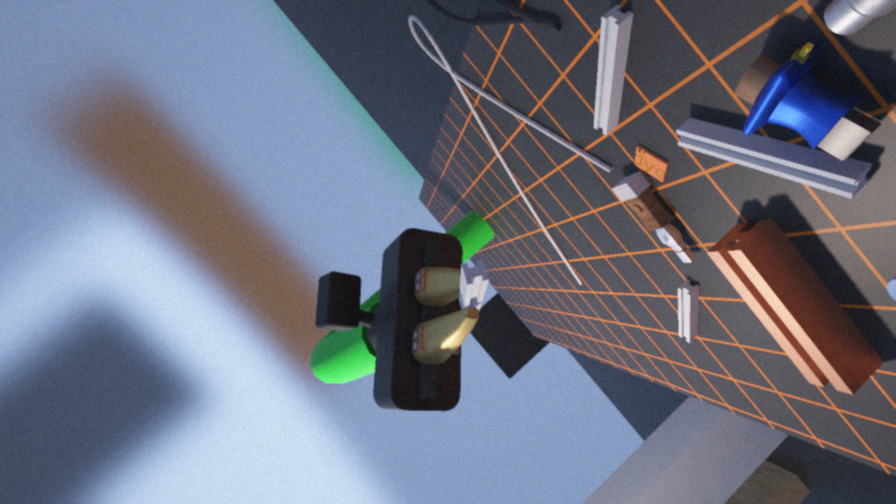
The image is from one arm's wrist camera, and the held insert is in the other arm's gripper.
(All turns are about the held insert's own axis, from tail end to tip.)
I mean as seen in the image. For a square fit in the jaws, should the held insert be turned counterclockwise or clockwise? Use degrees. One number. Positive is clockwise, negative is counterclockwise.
+16
